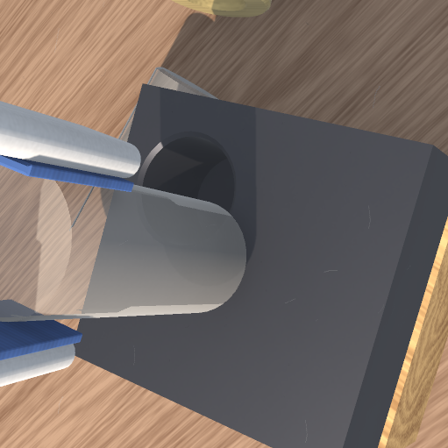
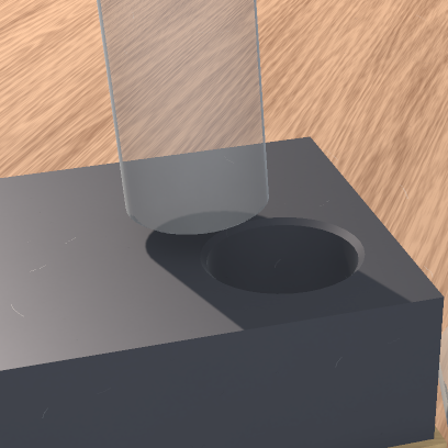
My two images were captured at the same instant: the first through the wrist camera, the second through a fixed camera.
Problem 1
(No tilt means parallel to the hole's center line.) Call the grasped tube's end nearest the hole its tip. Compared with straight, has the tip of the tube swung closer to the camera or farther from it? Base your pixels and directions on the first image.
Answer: farther
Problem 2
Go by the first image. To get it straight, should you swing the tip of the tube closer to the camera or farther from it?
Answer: closer
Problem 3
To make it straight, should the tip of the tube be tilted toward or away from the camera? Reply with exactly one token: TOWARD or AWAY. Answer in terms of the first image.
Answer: TOWARD
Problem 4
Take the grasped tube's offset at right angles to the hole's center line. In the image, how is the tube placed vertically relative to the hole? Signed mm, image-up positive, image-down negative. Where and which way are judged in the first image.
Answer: -16.2 mm
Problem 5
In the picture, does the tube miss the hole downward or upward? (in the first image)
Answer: It misses downward in the picture.
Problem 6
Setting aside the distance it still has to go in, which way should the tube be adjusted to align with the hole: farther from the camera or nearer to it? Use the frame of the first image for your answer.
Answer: Farther
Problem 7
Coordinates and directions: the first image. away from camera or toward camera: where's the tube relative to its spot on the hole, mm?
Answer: toward camera, 11.0 mm
